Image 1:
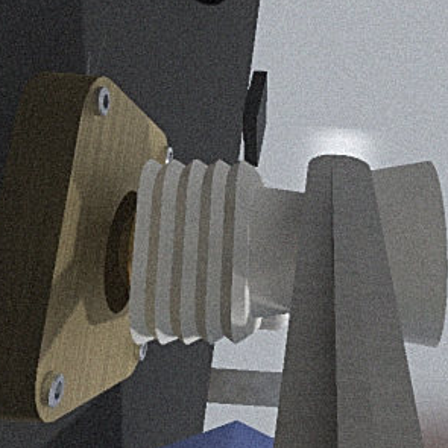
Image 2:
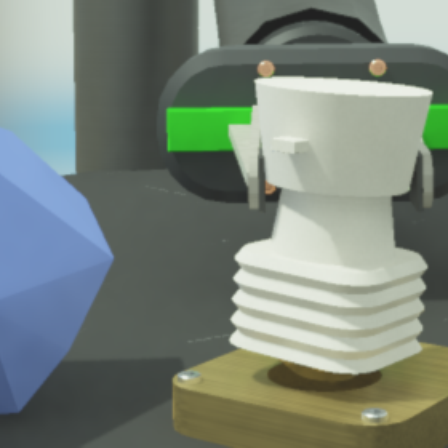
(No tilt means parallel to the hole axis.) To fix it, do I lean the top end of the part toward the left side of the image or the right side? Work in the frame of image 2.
Left side
